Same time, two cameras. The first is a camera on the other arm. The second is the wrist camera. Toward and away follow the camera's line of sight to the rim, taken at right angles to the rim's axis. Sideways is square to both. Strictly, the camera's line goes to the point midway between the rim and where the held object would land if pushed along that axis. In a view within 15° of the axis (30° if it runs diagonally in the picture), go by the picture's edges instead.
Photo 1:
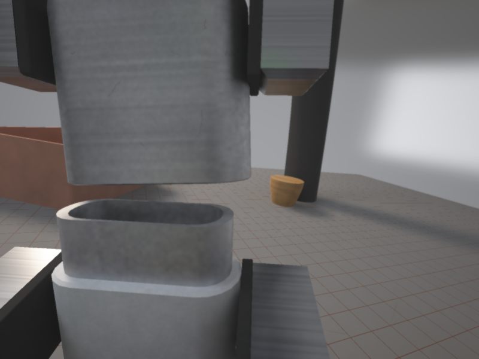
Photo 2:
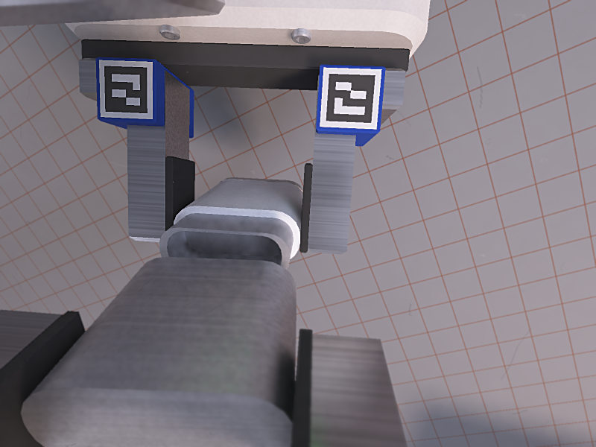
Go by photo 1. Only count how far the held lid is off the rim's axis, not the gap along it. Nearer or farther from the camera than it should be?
farther
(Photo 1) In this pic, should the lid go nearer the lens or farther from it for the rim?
Nearer
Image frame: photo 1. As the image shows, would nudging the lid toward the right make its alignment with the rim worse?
Yes
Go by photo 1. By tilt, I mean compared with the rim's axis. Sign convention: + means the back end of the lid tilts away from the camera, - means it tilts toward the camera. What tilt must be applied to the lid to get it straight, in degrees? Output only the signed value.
-5
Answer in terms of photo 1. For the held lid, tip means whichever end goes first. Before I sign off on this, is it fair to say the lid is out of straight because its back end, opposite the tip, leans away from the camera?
Yes
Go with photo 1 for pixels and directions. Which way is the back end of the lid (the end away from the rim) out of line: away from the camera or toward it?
Away from the camera
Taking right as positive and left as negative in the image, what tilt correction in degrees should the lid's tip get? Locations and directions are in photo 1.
-2°
